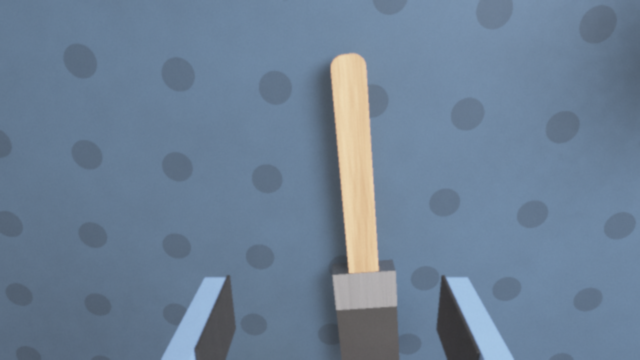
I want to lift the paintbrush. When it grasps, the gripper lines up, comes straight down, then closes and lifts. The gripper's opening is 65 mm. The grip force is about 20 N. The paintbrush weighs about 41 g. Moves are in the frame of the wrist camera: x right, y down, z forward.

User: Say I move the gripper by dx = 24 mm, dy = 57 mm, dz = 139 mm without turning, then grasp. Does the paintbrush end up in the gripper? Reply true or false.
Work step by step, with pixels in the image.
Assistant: Open fingertips: [314, 323] and [412, 324]
Their height above the table: 6 mm
Way in: clear.
The fingers overlap it by 6 mm from their tips.
Width at the pads: 39 mm
Once gripped, the pads press on it head-on.
Weight: about 41 g
Center of mass: [362, 252], 55 mm horizontally from the middle of where it's gripped
The pads can hold that.
Answer: true
